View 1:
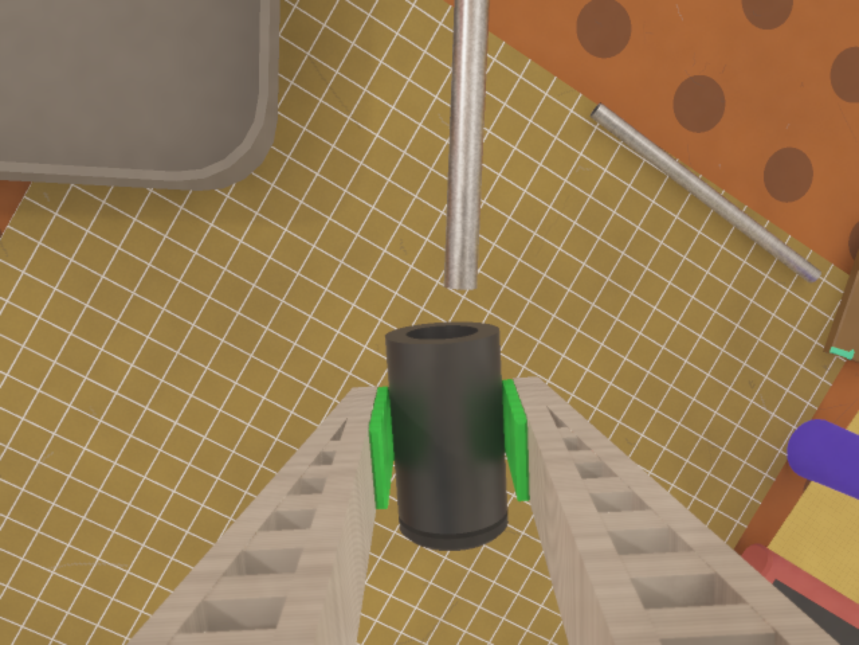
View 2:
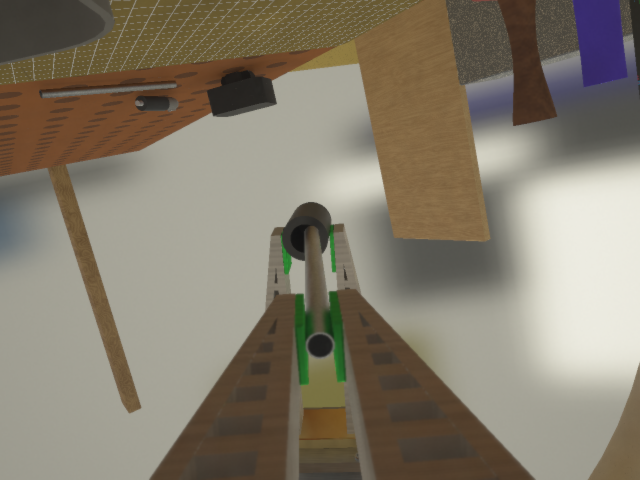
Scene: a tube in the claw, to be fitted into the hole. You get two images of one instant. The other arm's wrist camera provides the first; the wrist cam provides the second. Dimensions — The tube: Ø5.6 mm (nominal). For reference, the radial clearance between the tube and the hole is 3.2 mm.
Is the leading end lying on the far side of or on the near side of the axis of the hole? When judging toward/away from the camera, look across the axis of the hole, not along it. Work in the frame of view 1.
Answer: Far side
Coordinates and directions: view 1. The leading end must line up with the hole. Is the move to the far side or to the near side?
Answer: Near side
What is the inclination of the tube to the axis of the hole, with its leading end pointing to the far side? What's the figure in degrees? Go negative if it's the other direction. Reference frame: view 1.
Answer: 0
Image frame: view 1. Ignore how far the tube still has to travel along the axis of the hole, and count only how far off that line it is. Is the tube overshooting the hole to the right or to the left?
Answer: right
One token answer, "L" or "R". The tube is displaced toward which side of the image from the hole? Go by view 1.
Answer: R
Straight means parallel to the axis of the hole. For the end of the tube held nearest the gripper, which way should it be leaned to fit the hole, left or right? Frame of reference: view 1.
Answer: left
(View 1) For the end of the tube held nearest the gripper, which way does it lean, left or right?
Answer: right
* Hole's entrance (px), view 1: (442, 332)
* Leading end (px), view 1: (460, 287)
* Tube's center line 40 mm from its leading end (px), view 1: (470, 37)
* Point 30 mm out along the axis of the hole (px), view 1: (430, 145)
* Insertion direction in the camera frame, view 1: [0.06, 0.98, 0.17]
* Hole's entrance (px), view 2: (305, 238)
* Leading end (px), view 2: (311, 232)
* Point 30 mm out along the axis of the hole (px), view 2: (297, 259)
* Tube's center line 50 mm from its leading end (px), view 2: (314, 269)
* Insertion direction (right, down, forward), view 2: [0.06, -0.24, 0.97]
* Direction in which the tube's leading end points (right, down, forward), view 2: [-0.03, -0.23, 0.97]
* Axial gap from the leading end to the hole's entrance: 6.8 mm
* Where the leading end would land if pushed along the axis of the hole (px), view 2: (312, 229)
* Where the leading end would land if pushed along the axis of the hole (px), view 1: (462, 326)
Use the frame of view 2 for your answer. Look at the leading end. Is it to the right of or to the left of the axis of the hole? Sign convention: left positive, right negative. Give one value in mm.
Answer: -3.3
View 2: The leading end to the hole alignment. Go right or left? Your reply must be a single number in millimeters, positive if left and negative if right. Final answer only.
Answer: +3.3
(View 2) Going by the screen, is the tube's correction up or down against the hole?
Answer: The correction is down on the screen.
